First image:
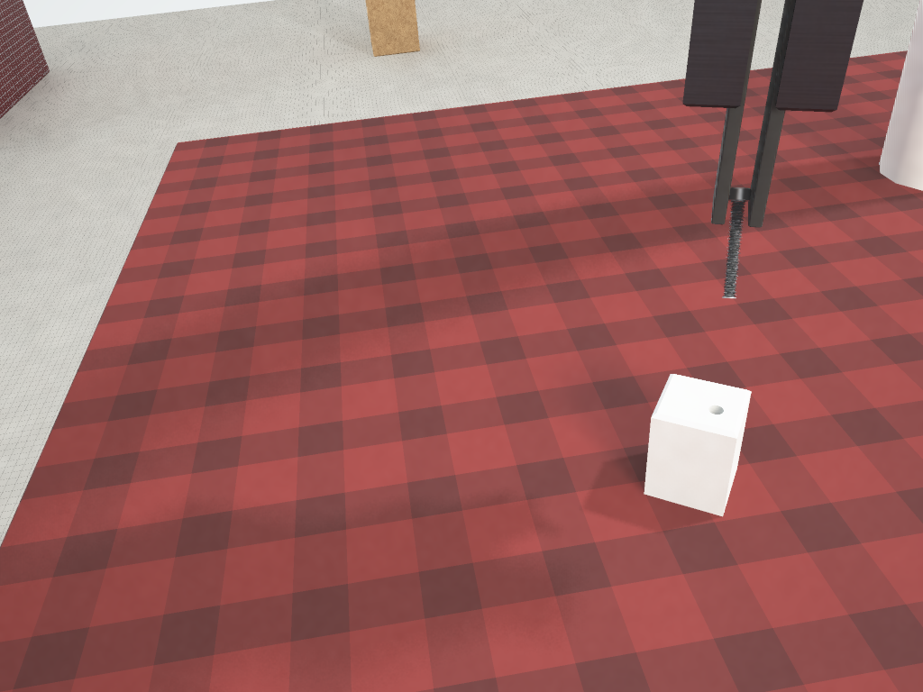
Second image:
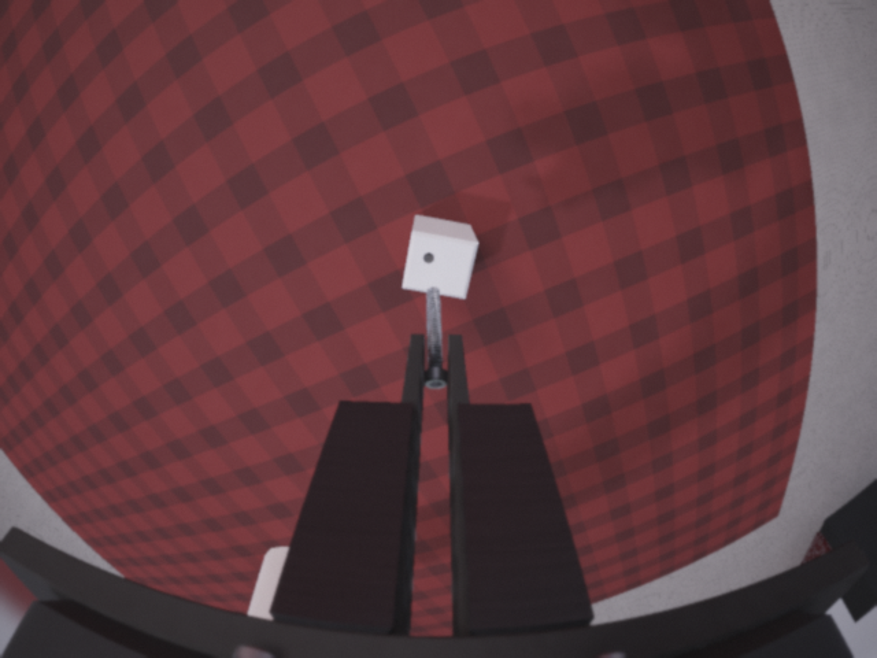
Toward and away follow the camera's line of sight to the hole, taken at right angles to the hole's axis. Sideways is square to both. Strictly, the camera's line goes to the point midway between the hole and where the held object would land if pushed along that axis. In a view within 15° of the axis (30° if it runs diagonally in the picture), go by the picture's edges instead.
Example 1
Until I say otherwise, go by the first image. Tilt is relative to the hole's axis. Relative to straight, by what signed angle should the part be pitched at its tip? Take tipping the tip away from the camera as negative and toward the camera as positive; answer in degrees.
-31°

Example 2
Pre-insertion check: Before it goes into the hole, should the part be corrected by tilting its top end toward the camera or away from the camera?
Its top end should be tilted 31° toward the camera.

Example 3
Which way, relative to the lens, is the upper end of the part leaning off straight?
Away from the lens

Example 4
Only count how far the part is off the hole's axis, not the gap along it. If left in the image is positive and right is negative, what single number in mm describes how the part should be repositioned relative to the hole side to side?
-1.2 mm

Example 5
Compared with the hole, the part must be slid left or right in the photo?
Right

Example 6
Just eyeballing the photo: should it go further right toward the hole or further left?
It should go further right.

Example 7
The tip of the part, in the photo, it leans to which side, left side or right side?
right

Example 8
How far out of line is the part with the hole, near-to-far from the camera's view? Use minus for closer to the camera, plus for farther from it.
-2.7 mm

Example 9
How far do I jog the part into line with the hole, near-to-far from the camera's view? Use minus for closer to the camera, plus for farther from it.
+2.7 mm

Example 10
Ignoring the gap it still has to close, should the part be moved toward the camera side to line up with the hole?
No
